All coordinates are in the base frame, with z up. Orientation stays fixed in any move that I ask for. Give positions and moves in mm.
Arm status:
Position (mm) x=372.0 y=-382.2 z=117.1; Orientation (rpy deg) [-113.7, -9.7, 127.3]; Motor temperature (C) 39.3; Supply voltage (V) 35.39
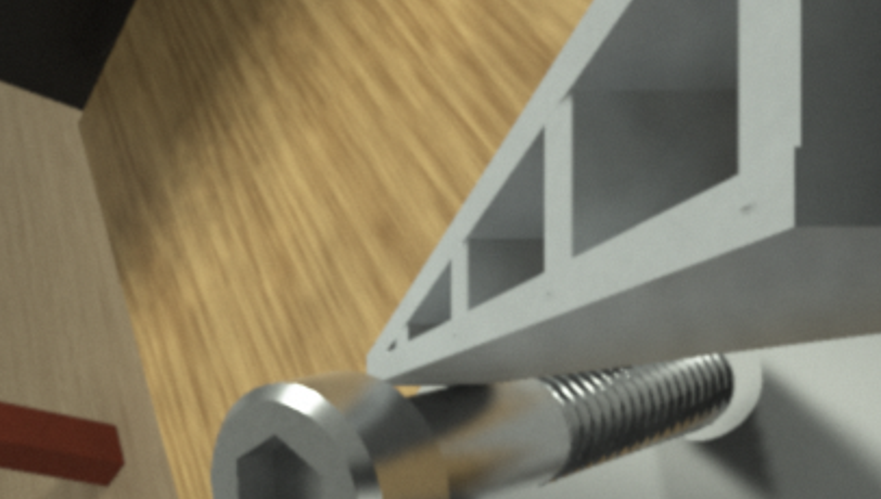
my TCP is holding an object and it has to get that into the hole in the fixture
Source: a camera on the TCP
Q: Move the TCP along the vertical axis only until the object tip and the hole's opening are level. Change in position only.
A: x=0.0 y=0.0 z=-3.8
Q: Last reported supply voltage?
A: 35.39 V
